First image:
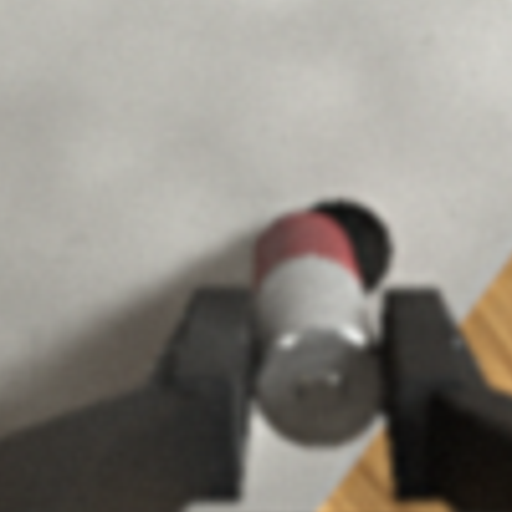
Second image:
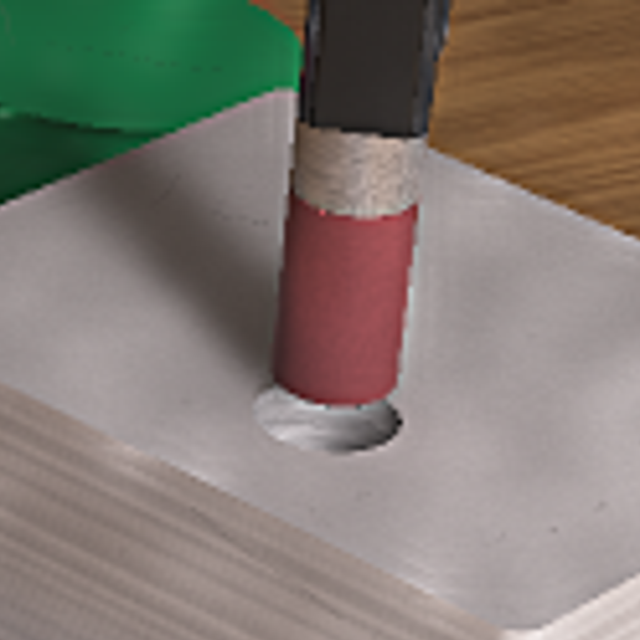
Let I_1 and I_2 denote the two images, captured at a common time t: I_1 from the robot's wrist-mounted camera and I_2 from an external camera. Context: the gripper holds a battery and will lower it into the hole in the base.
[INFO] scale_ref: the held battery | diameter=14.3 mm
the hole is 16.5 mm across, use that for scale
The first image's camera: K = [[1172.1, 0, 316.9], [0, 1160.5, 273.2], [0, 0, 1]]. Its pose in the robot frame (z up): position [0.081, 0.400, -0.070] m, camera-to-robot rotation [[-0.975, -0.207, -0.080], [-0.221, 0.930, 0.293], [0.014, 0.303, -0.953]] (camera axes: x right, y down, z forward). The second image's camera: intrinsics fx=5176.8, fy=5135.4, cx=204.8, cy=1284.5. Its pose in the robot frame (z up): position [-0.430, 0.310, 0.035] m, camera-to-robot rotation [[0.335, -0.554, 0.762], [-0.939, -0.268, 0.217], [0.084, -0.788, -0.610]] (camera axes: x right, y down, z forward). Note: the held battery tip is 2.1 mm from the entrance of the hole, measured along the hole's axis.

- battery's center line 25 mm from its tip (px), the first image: (309, 313)
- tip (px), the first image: (301, 256)
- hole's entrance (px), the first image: (337, 252)
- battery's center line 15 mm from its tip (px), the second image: (346, 257)
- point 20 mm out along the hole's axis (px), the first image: (342, 295)
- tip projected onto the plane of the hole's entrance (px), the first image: (301, 252)
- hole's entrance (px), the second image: (327, 416)
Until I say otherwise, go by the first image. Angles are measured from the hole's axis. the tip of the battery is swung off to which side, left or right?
left
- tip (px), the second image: (333, 376)
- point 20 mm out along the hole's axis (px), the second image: (345, 252)
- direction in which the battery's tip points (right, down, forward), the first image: [-0.05, -0.30, 0.95]
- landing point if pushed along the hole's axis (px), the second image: (331, 393)
